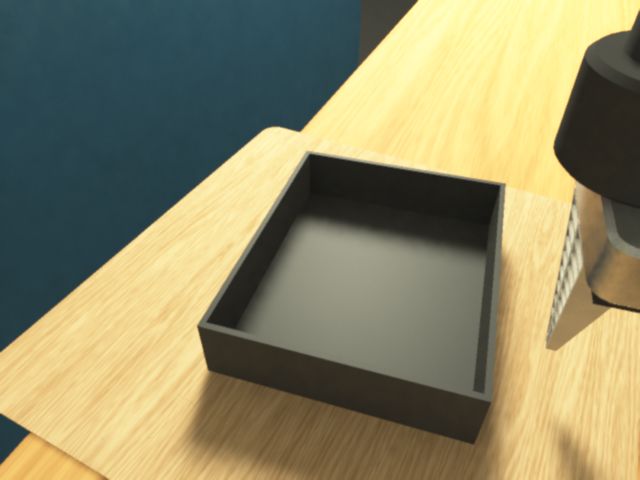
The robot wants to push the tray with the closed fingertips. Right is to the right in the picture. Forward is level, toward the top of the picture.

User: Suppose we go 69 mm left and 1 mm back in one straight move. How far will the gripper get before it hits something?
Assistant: About 32 mm
